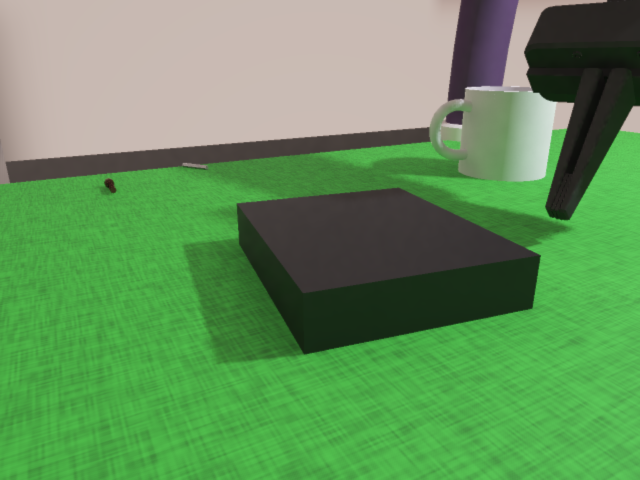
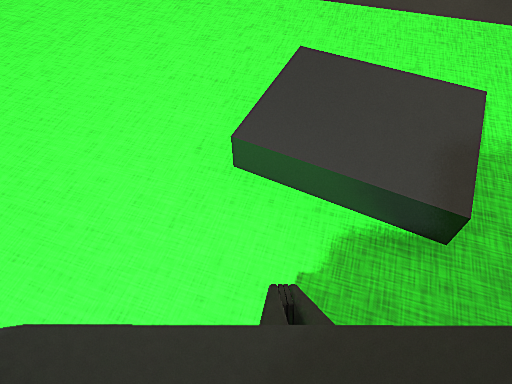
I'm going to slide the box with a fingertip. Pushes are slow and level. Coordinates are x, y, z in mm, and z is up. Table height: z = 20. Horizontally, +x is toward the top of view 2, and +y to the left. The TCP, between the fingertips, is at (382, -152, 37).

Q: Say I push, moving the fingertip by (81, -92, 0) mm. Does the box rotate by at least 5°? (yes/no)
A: yes
